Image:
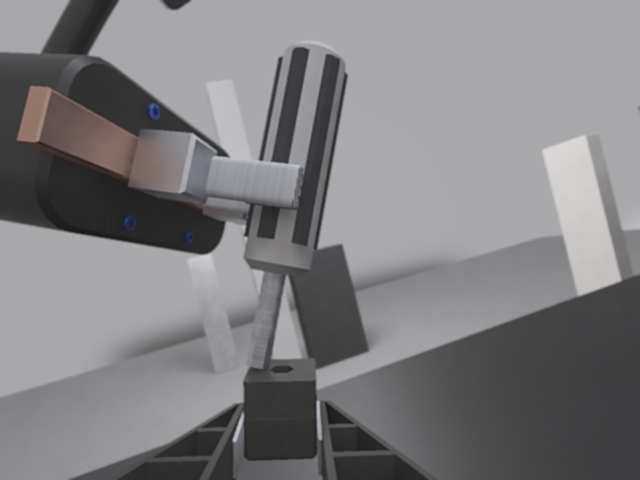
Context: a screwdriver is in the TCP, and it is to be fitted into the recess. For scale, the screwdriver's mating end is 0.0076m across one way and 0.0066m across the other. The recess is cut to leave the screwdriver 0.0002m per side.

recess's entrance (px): (281, 369)
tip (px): (257, 366)
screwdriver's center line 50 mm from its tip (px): (285, 215)
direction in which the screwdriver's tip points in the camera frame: [-0.17, 0.98, -0.09]

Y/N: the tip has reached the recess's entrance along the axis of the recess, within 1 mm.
yes
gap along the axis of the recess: 0.8 mm
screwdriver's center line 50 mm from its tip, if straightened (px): (255, 211)
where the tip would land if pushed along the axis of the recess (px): (257, 369)
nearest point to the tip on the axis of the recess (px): (281, 366)

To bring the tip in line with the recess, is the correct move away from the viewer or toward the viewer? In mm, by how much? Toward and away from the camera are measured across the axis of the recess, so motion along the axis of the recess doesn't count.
toward, 1.3 mm

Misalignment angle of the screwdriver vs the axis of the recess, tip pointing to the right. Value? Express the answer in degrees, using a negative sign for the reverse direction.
-11

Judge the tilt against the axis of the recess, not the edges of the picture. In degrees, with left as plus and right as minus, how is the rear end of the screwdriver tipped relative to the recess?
-11°

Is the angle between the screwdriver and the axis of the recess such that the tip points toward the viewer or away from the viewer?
toward

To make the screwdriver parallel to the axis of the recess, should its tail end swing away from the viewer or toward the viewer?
toward
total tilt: 12 degrees
